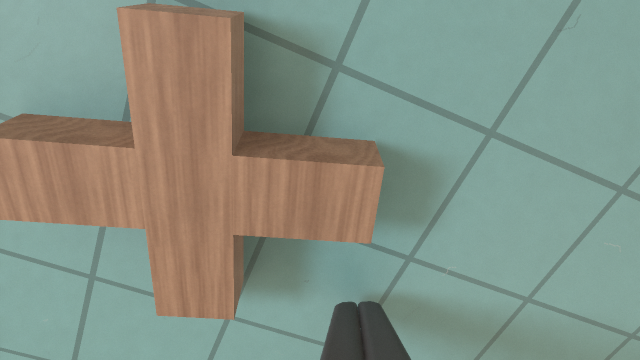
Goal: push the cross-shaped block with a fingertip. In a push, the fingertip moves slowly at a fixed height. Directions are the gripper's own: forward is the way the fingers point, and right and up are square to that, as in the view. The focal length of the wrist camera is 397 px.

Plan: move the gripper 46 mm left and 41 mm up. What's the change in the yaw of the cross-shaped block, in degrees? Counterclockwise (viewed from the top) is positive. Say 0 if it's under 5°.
-23
